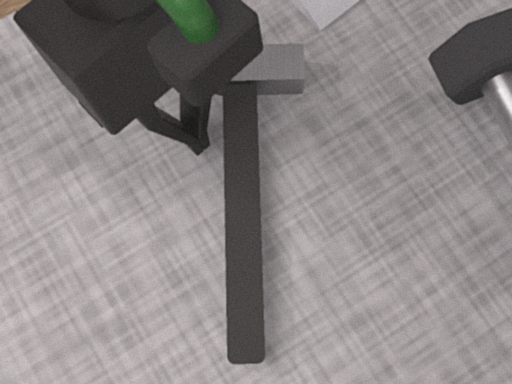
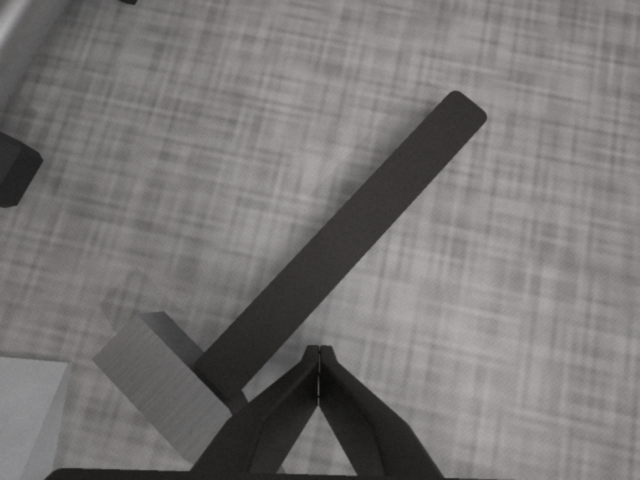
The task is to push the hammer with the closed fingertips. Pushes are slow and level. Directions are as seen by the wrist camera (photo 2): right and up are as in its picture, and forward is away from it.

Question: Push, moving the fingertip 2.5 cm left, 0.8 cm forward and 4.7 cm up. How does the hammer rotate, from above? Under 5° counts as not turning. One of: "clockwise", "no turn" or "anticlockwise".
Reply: anticlockwise

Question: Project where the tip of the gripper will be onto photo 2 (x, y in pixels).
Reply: (269, 267)

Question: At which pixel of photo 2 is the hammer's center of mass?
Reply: (209, 377)

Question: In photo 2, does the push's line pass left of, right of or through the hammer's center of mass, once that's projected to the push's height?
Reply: Right of it
